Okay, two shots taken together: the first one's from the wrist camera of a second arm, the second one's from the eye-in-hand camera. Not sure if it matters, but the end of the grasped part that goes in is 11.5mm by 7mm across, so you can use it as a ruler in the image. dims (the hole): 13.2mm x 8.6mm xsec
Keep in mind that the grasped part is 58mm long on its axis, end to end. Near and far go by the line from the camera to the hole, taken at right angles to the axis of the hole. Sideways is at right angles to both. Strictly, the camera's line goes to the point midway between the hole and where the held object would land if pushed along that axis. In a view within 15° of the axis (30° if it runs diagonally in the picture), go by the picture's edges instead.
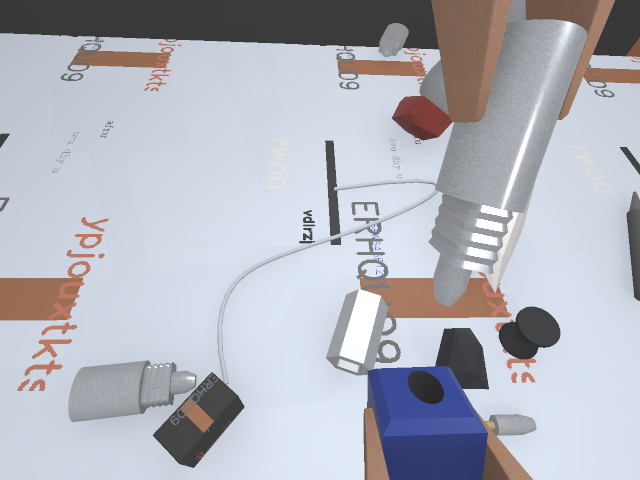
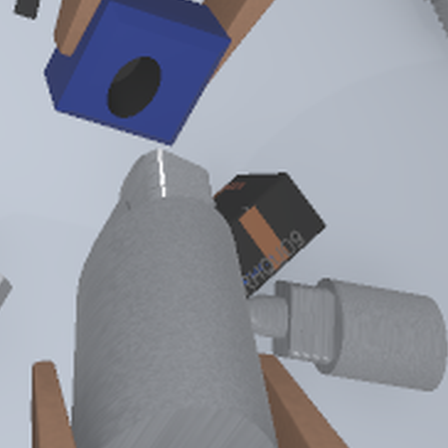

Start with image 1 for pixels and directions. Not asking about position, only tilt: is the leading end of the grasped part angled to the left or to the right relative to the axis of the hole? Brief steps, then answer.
Leading end at [443, 300]
50 mm back along its center line: [512, 85]
If it were straight, that would be at [459, 79]
The difference has a component of 55.6 px to the right
At about 5.25 px/mm, that's 55.6 / 5.25 = 10.6 mm
Its rear end leans asin(10.6 / 50) = 12° that way, so its leading end points to the left
So: Left
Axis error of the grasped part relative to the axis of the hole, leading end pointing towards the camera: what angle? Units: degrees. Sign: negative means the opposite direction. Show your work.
If it were straight, the grasped part would be seen about 65° from end-on
It's seen about 71° from end-on
Its rear end leans 71 - 65 = 6° further from the camera, so its leading end points nearer to the camera
So: +6
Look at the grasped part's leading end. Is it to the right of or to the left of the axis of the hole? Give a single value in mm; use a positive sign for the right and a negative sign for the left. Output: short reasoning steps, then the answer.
Leading end at [443, 300], hole at [425, 386]
Gap along the axis ≈ 23.4 mm
Pushed straight in, it lands at [437, 381]
Its miss has a component of 11.9 px to the right
Scale that way ≈ 4.07 px/mm
Offset = 11.9 / 4.07 = 2.9 mm
So: +2.9
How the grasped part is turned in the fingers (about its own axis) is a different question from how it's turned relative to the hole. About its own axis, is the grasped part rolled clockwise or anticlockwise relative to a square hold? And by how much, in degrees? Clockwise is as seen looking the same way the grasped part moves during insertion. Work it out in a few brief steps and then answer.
Across its leading end, its midline runs from [435, 299] to [451, 302]
Square in the fingers, that would run from [437, 300] to [449, 300]
So it's rolled about 23° clockwise
So: 23 degrees clockwise
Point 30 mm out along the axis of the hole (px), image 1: [432, 278]
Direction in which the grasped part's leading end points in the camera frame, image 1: [-0.20, 0.94, 0.26]
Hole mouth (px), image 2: [133, 87]
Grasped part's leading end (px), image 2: [145, 169]
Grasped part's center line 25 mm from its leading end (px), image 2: [153, 276]
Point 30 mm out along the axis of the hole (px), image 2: [183, 196]
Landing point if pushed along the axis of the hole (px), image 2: [111, 88]
